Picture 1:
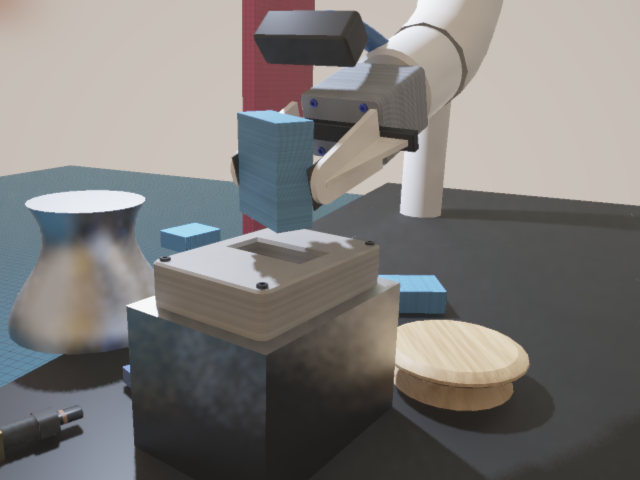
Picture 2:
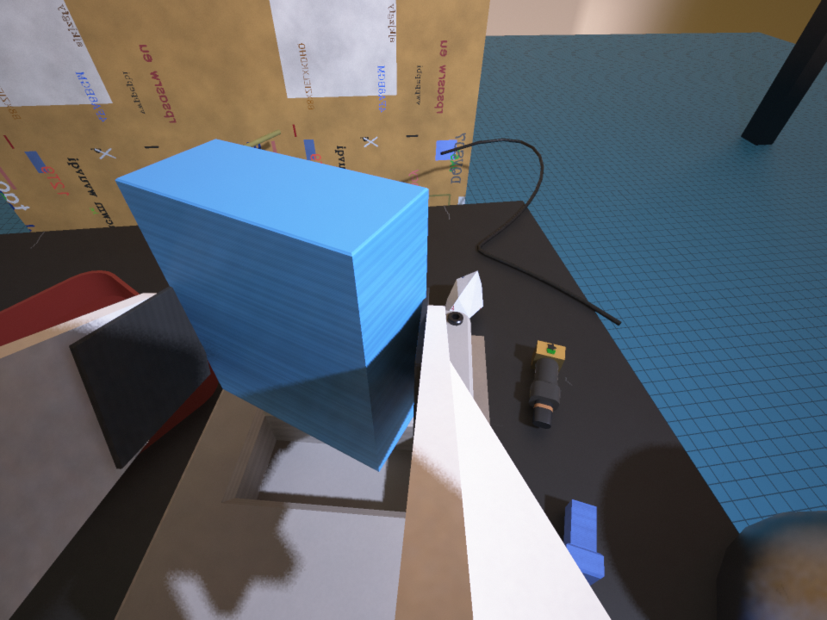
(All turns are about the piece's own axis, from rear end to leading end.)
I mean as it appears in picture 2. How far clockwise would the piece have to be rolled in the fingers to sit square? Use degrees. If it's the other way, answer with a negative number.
-24.1
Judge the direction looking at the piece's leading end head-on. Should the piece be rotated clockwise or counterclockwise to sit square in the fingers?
Clockwise
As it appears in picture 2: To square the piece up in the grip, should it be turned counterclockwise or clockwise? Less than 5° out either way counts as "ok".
Counterclockwise
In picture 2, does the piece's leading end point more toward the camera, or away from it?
Away
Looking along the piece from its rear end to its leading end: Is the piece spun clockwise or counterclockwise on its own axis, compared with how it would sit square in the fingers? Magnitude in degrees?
24.1° clockwise
